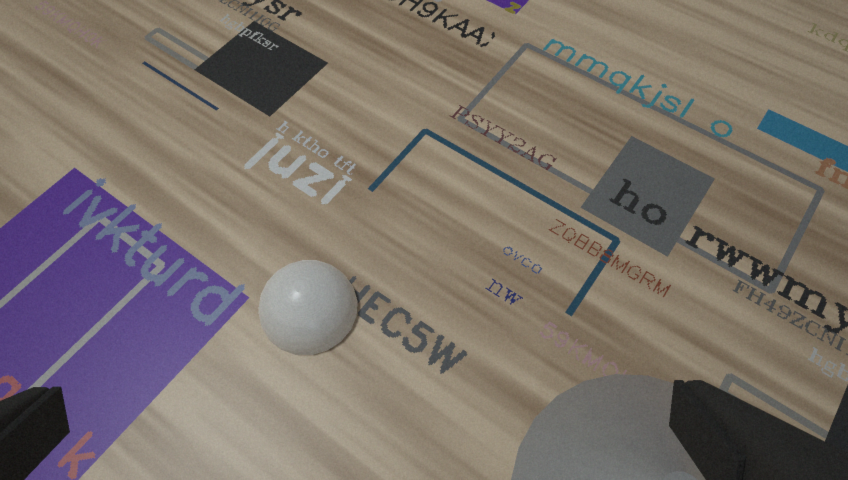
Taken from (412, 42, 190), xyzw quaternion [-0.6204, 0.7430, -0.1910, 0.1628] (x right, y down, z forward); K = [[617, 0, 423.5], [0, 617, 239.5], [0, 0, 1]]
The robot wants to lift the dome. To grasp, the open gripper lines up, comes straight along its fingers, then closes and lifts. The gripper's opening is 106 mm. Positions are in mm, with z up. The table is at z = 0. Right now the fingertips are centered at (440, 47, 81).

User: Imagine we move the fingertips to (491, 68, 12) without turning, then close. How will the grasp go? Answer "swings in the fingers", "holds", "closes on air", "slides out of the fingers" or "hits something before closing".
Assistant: slides out of the fingers

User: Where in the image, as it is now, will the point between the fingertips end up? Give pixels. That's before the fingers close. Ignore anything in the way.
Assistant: (299, 311)

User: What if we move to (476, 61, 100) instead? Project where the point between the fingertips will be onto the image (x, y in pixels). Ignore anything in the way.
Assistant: (256, 187)

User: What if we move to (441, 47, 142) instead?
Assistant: (310, 224)
